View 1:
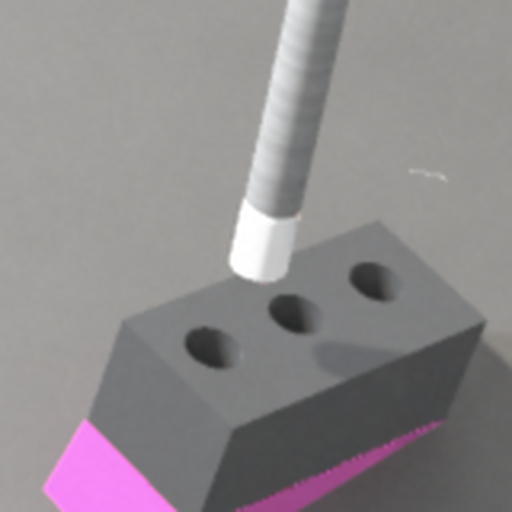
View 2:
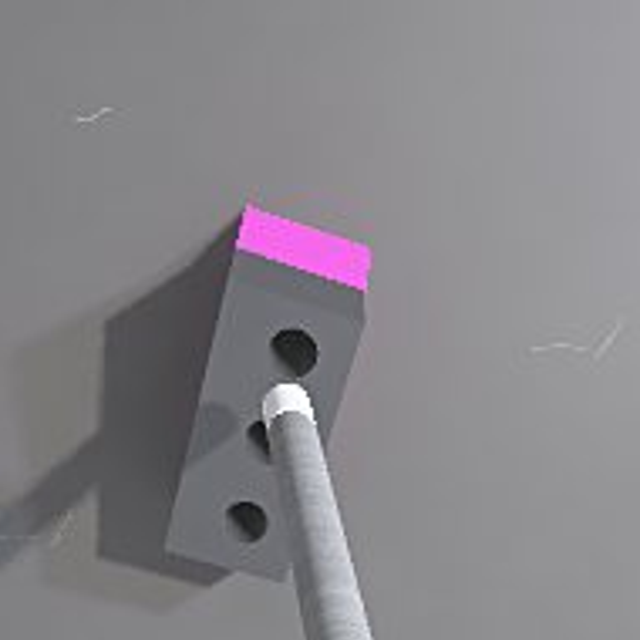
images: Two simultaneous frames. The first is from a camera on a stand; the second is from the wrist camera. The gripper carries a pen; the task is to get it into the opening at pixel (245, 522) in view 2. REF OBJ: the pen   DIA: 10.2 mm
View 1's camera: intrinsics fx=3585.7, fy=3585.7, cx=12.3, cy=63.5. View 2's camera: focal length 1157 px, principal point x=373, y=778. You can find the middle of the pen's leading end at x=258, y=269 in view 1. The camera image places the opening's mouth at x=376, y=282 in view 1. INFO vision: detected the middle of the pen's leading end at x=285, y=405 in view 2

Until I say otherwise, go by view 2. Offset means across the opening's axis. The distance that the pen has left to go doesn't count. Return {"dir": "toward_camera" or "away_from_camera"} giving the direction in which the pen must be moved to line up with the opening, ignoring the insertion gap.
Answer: {"dir": "away_from_camera"}
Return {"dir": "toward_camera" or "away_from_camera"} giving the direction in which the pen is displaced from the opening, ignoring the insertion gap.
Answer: {"dir": "toward_camera"}
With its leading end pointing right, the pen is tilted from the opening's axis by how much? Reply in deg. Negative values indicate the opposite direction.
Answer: -8
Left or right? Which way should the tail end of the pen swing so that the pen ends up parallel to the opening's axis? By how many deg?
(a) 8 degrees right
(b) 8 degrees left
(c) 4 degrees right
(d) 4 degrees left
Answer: b
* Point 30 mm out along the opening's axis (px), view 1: x=424, y=163
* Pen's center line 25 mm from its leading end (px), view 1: x=284, y=155
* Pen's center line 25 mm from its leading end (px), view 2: x=297, y=455
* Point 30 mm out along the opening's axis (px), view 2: x=236, y=581
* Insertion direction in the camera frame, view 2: [-0.02, -0.62, 0.78]
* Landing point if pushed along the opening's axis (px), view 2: x=289, y=377
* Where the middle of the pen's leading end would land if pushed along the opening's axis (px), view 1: x=232, y=337
